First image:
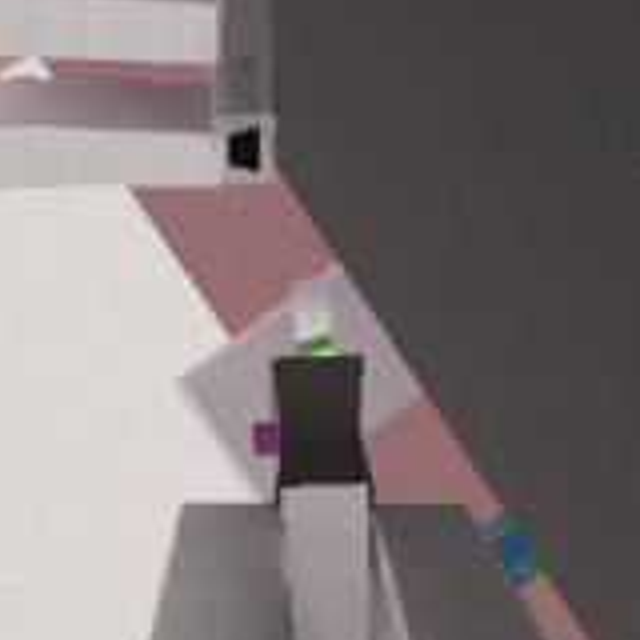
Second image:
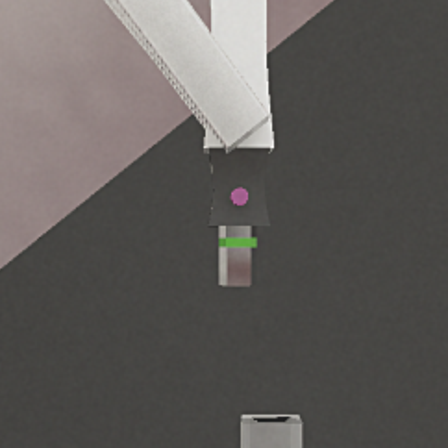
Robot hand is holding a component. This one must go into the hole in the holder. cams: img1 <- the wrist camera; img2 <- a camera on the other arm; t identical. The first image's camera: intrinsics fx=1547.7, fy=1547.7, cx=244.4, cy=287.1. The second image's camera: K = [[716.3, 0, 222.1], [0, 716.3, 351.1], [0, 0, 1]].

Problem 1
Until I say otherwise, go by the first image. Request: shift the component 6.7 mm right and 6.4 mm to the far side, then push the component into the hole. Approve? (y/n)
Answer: No. That move goes the wrong way. Move the component 6.7 mm left and 6.4 mm to the far side. Then guide it straight in.
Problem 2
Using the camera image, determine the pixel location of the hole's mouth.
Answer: (243, 150)
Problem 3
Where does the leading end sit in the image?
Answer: (310, 294)
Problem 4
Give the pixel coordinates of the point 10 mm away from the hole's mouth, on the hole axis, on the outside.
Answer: (245, 213)
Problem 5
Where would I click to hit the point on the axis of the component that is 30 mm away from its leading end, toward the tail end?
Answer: (325, 548)
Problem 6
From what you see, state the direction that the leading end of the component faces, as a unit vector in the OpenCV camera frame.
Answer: [-0.02, -0.79, 0.61]
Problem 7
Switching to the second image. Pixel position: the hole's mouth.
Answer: (271, 419)
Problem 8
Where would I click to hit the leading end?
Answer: (238, 285)
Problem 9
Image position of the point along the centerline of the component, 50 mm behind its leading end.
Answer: (238, 31)
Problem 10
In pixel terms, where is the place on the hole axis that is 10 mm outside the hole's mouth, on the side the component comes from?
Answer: (271, 371)
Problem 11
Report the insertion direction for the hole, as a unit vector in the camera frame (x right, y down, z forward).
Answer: [0.00, 0.99, 0.16]
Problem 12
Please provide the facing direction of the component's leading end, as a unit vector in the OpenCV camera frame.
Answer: [0.00, 0.99, 0.16]
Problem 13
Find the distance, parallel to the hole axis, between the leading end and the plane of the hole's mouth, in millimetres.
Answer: 27.0 mm
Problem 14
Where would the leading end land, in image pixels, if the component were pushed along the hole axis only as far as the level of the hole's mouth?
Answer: (238, 411)
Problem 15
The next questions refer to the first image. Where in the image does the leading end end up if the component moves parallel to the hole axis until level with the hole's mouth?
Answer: (299, 110)
